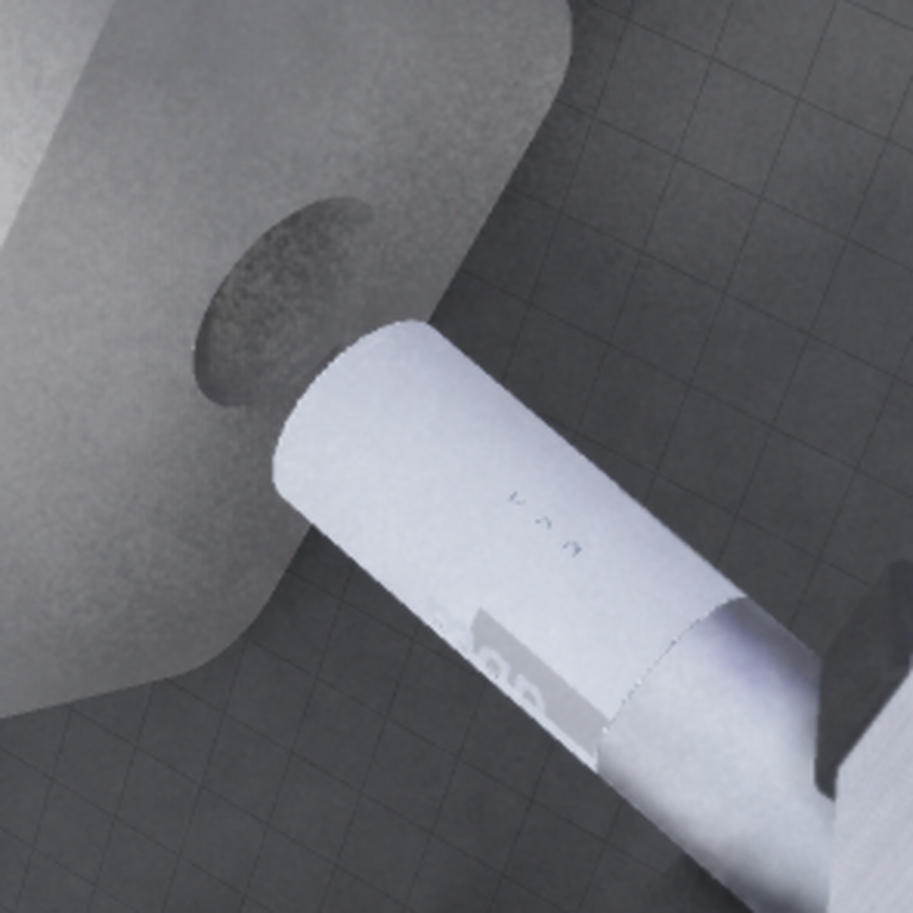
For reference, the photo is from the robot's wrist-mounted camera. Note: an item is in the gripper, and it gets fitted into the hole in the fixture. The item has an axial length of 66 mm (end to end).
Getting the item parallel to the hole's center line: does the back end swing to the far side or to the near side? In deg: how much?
1° to the far side
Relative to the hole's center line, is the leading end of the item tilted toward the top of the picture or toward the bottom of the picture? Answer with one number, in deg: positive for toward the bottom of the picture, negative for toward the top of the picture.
0
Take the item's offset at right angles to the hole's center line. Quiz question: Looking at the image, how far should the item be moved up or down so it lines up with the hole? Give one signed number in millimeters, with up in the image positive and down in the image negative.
+3 mm
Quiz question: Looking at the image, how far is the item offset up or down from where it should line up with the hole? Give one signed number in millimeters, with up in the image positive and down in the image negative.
-3 mm
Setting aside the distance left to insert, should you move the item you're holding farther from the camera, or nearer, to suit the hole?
Nearer
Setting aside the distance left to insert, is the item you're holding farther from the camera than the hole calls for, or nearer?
Farther
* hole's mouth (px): (291, 304)
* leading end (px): (356, 410)
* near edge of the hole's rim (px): (239, 258)
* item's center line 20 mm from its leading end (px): (535, 566)
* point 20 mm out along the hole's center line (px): (472, 457)
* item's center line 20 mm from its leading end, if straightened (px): (537, 565)
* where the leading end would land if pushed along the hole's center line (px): (274, 340)
